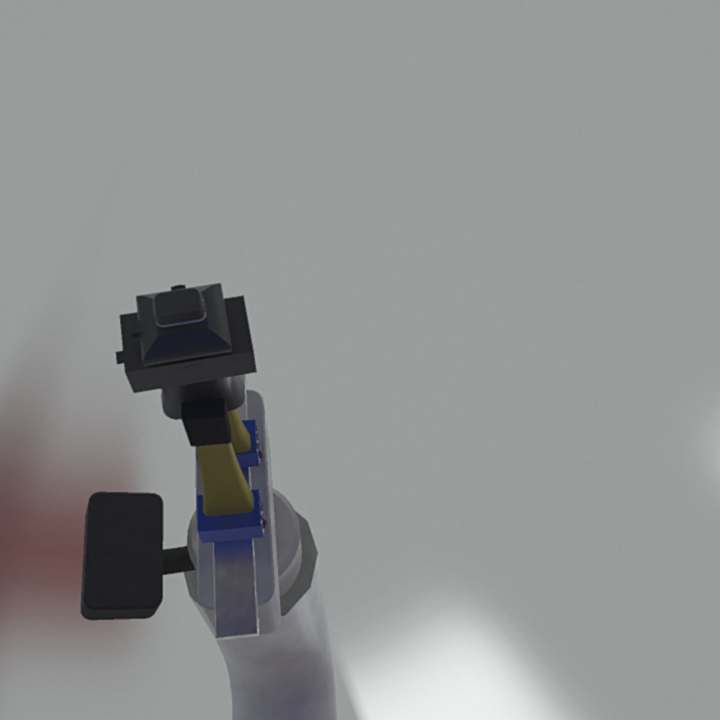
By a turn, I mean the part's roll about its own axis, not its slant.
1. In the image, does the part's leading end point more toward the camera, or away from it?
toward
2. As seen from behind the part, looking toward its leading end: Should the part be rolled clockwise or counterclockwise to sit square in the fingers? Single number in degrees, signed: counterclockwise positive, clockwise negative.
6
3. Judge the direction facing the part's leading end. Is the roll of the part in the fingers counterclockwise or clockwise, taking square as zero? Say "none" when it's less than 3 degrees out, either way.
counterclockwise
